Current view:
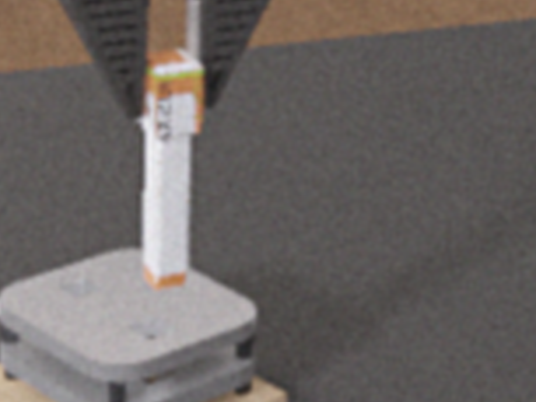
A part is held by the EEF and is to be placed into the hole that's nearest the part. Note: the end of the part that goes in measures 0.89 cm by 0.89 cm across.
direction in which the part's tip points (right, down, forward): [-0.08, 0.89, 0.44]
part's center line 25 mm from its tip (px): (167, 197)
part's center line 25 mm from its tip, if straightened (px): (165, 196)
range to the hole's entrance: 64.2 cm
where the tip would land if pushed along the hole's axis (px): (165, 334)
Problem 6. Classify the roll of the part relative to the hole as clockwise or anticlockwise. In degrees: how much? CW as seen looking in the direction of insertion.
Unclear from this view: somewhere between 50° clockwise and 0°. I'd look again from closer, or from another side.
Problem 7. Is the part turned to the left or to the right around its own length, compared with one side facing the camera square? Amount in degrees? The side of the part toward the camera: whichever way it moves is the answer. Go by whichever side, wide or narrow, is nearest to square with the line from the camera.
Can't tell exactly from this view: somewhere between 19° left and 31° right. I'd look again from closer, or from another side.
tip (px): (165, 280)
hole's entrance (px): (152, 327)
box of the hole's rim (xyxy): [126, 316, 178, 339]
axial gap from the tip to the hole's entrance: 16.6 mm
